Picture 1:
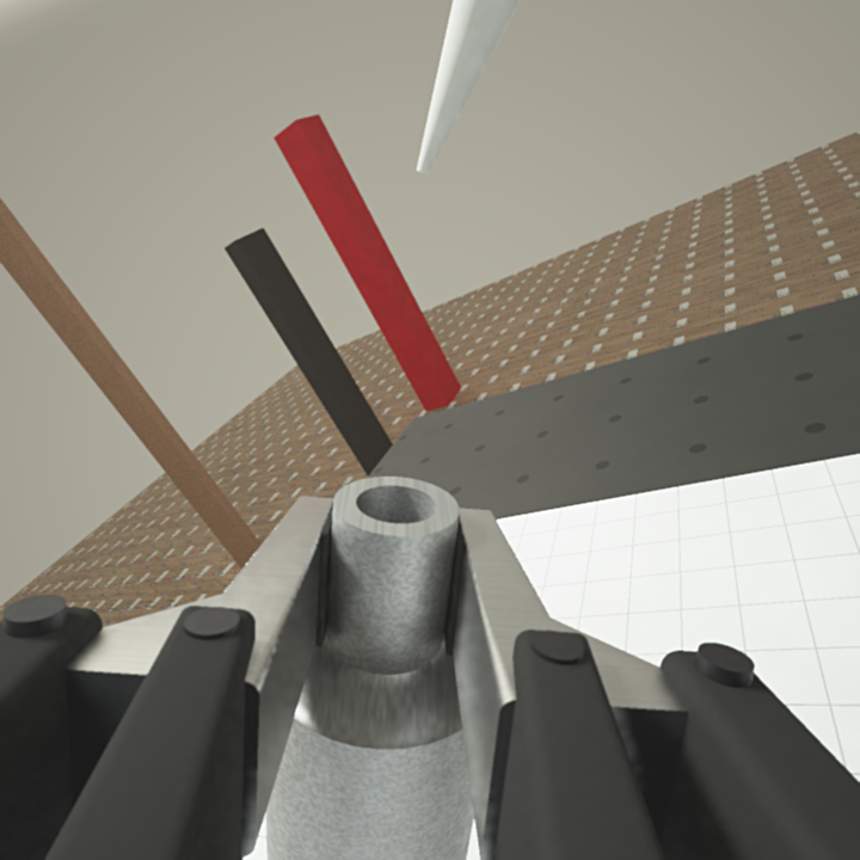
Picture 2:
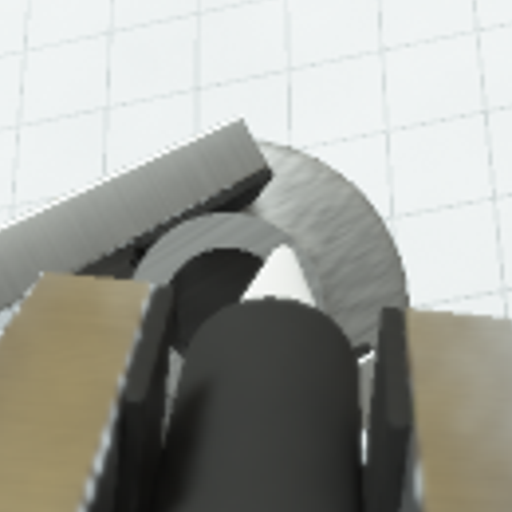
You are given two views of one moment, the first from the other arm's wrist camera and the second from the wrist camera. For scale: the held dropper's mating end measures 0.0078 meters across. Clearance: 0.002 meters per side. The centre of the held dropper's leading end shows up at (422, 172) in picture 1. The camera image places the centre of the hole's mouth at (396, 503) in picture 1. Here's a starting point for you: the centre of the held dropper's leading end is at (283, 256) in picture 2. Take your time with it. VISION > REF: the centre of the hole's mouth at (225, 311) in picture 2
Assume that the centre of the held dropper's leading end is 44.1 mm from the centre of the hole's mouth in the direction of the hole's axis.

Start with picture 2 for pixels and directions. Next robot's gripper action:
Swing the held dropper's back end 20 deg toward the top of the picture, pivoting on its tip. Shift the held dropper 5.6 mm to the left and 3.5 mm toward the bottom of the picture. Then push it straight in.
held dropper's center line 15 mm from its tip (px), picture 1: (471, 38)
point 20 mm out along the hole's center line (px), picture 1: (408, 368)
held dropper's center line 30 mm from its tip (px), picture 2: (265, 432)
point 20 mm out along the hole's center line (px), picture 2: (216, 310)
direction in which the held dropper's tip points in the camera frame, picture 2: [-0.02, -0.20, 0.98]
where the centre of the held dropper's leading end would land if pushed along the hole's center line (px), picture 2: (287, 273)
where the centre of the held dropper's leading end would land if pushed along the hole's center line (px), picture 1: (396, 483)
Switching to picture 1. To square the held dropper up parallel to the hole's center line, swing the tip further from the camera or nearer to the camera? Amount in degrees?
nearer, 11 deg
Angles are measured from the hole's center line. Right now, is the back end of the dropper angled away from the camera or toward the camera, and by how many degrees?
Toward the camera, 11 degrees
